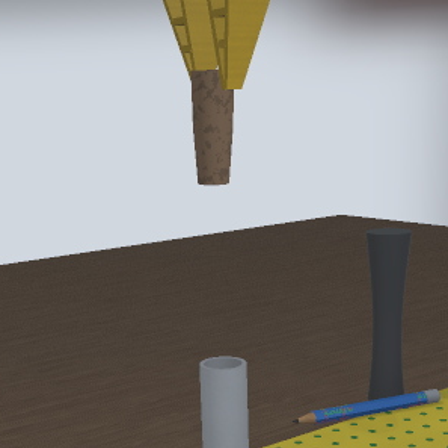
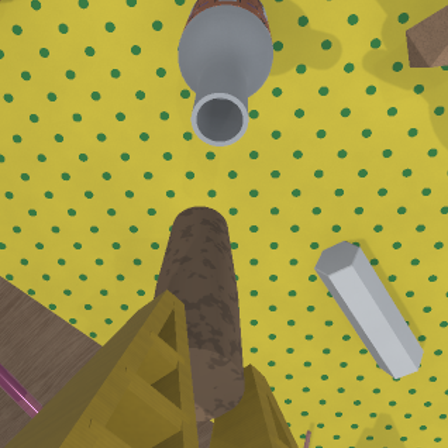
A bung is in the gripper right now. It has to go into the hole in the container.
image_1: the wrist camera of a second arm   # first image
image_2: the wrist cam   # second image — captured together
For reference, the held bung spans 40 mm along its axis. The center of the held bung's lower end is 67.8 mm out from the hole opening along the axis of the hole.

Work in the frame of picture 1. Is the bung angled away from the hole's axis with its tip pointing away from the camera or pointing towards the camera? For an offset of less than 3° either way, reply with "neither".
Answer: neither

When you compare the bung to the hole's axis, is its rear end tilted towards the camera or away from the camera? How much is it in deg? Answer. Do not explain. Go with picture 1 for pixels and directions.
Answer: 2° towards

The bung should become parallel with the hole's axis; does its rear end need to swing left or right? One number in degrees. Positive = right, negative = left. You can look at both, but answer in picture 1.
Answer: -1

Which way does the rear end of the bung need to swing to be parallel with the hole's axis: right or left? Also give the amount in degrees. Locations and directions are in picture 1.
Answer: 1° left

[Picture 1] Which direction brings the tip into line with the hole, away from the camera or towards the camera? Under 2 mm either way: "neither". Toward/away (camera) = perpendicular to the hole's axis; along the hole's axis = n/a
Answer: Towards

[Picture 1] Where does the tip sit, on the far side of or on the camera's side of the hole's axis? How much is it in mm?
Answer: 2.9 mm to the far side
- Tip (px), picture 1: (213, 183)
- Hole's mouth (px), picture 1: (223, 363)
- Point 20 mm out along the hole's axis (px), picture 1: (221, 312)
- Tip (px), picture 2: (200, 229)
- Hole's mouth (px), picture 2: (219, 120)
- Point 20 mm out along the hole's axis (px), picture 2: (217, 146)
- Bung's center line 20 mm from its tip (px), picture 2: (196, 295)
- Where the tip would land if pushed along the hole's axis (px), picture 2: (213, 112)
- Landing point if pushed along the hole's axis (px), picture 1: (219, 361)

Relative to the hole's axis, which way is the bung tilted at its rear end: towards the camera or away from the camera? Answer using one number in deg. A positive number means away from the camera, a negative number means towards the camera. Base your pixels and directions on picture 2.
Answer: 2

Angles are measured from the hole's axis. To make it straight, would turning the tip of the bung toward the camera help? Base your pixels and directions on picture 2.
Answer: No
